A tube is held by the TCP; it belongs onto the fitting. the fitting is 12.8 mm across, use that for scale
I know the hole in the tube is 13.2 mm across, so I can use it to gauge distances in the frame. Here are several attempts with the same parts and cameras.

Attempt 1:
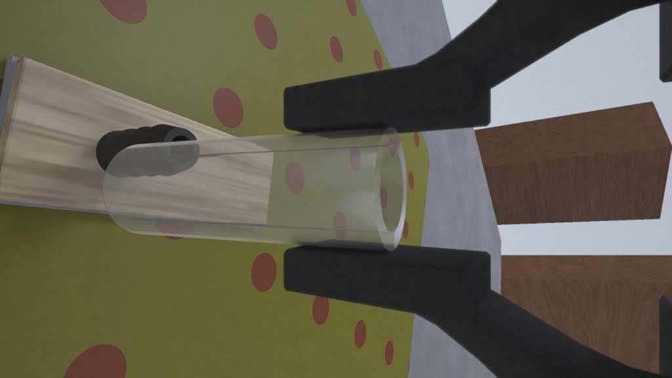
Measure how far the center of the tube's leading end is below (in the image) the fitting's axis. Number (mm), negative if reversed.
+8
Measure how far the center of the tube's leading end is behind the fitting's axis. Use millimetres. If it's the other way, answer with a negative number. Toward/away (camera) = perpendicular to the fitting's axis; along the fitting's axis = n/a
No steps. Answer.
-12
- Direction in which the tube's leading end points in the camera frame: [-0.92, 0.00, 0.40]

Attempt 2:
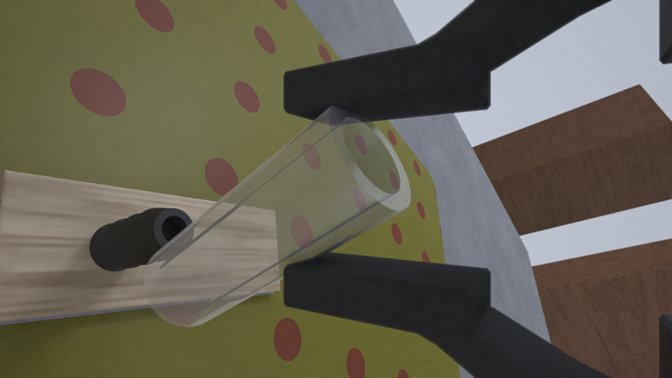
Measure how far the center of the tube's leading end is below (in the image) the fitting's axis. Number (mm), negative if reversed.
+12
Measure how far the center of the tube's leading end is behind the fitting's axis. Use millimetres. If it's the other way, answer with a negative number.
-2
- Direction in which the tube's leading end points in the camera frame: [-0.72, 0.49, 0.49]

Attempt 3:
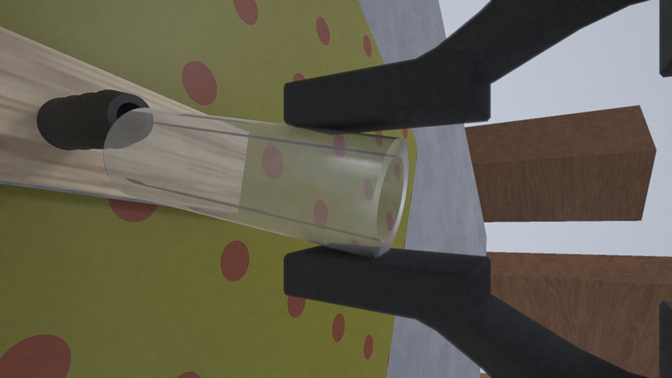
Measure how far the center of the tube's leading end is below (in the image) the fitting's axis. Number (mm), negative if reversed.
+7
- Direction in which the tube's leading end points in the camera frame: [-0.90, -0.17, 0.39]

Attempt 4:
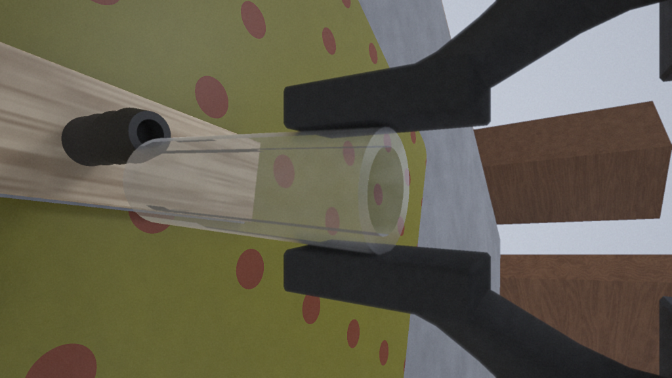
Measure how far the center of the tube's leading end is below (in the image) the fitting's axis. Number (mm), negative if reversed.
+11
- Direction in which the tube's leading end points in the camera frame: [-0.86, -0.04, 0.51]

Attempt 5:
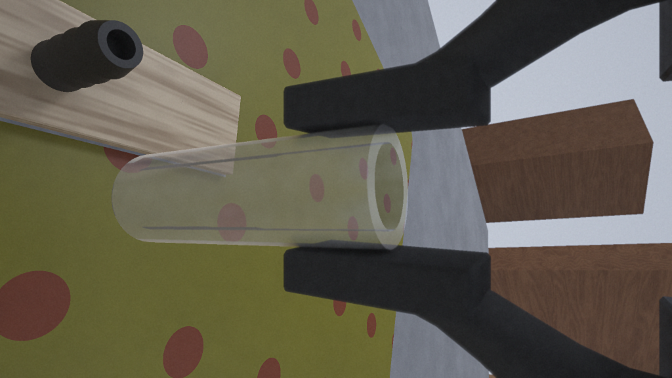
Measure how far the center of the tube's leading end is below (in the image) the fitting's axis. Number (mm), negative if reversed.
+33
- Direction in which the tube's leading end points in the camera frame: [-0.89, 0.04, 0.45]

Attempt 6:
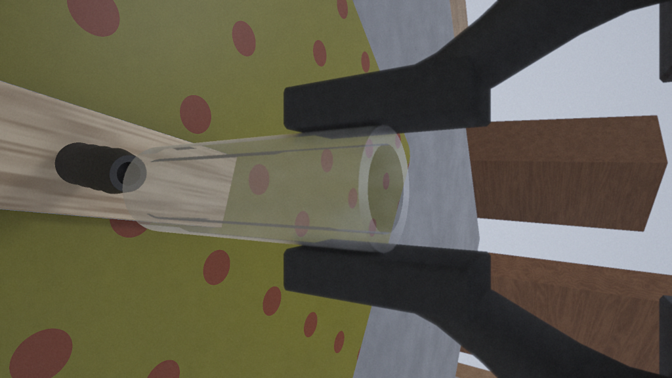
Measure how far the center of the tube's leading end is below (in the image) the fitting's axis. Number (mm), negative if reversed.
+2
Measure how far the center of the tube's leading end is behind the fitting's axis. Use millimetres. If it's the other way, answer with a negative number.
-6
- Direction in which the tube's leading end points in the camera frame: [-0.86, 0.00, 0.51]

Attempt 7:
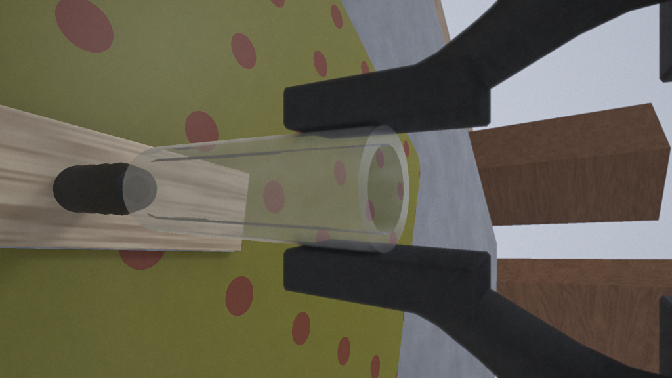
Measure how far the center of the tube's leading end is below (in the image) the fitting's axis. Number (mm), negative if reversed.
0
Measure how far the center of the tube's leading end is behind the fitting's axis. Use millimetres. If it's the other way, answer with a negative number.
0
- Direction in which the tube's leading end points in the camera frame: [-0.86, 0.00, 0.51]

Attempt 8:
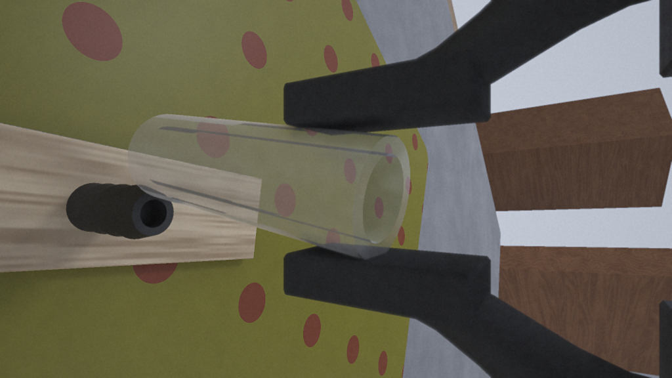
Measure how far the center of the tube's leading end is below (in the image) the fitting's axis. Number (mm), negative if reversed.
-13
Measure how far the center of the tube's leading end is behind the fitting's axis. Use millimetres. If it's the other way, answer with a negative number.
0
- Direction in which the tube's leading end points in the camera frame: [-0.83, -0.16, 0.53]
